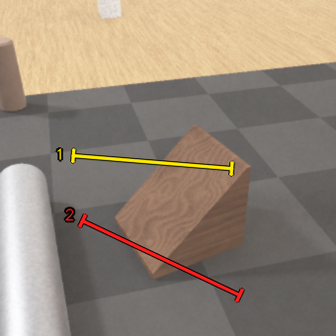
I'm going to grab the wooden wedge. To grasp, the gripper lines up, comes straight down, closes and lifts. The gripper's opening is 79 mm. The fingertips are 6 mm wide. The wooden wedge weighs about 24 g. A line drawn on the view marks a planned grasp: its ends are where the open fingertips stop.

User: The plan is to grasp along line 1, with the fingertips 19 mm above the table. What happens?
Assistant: A finger catches its edge, and pushes it aside.
